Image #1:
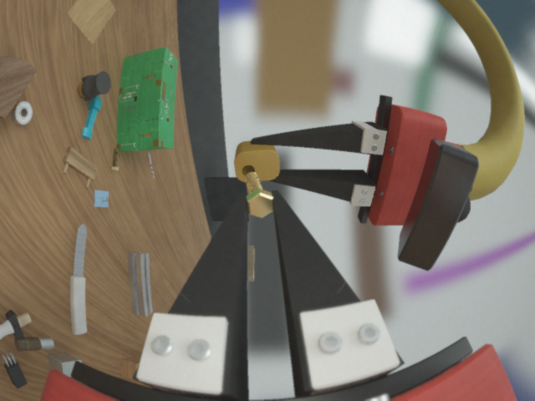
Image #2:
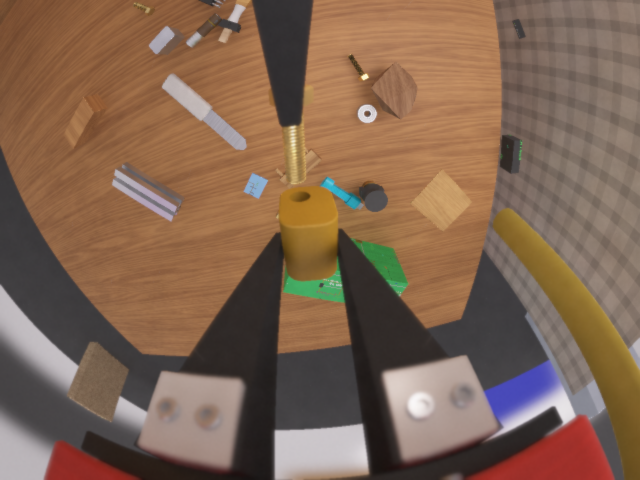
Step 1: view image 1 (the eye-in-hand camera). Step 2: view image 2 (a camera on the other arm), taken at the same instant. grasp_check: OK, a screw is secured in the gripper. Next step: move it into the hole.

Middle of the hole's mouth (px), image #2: (299, 196)
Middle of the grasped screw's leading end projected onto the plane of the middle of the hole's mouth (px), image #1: (251, 172)
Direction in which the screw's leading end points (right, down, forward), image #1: [-0.19, -0.47, 0.86]
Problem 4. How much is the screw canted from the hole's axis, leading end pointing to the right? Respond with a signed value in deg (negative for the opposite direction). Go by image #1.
-6
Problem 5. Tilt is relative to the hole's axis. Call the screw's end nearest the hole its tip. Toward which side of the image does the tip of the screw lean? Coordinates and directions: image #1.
Left
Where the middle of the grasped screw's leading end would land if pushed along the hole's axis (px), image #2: (297, 198)
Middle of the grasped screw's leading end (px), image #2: (296, 179)
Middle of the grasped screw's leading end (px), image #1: (251, 177)
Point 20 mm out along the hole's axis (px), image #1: (248, 184)
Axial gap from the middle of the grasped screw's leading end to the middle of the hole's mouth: 8.7 mm
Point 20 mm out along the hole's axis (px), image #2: (296, 150)
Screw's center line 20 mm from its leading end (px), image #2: (293, 130)
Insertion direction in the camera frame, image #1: [-0.08, -0.49, 0.87]
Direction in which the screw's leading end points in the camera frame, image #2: [0.00, 0.71, 0.71]
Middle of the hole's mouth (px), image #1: (248, 171)
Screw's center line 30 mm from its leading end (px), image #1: (259, 200)
